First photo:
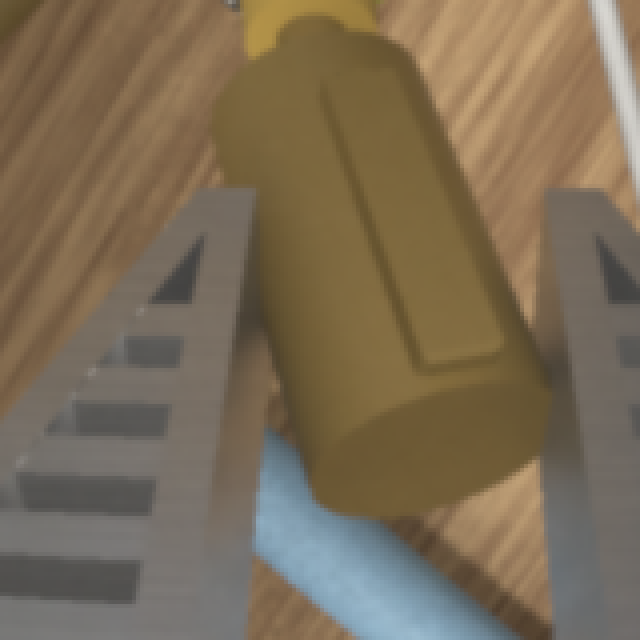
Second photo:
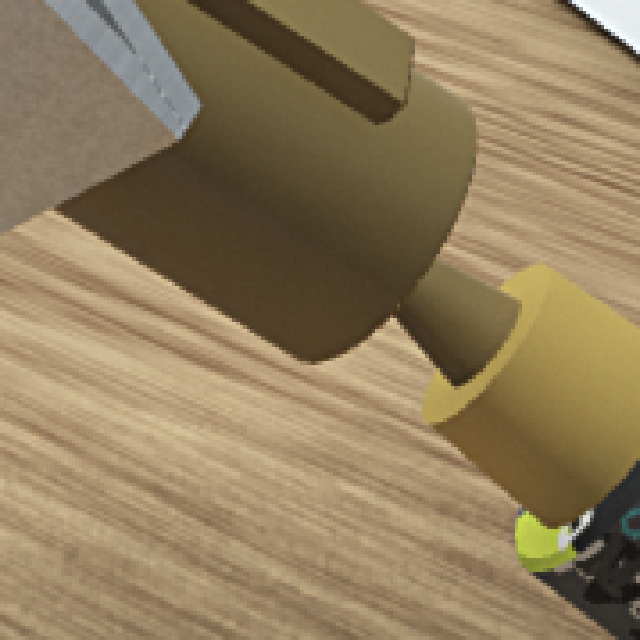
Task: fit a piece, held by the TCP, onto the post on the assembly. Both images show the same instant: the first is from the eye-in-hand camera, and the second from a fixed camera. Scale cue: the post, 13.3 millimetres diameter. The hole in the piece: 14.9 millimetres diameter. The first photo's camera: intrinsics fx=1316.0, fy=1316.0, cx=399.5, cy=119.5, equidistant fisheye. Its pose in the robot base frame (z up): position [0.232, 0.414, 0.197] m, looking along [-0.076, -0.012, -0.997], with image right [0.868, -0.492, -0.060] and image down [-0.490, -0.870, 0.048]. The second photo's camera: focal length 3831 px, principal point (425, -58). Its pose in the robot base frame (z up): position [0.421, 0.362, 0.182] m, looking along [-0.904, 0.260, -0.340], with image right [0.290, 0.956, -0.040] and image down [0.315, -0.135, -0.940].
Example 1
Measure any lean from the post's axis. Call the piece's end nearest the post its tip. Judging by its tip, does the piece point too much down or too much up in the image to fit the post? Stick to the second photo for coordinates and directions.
up
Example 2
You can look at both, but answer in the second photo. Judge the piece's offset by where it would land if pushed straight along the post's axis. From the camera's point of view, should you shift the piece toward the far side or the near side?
The far side
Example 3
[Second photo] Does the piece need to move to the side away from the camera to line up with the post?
Yes
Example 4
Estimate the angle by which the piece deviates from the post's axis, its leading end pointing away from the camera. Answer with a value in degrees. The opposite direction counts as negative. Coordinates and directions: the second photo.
9
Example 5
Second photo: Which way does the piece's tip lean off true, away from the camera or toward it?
Away
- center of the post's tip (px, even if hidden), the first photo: (316, 95)
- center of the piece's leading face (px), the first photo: (317, 108)
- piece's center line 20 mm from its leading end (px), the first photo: (384, 300)
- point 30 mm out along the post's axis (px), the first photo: (345, 401)
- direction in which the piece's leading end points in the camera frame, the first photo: [-0.29, -0.72, 0.63]
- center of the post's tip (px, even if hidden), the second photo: (402, 277)
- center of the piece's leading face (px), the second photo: (381, 230)
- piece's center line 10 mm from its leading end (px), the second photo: (250, 146)
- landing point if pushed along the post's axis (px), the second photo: (420, 260)
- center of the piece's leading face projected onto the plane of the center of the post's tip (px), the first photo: (315, 81)
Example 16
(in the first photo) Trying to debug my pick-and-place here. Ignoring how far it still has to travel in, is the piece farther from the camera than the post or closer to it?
Closer
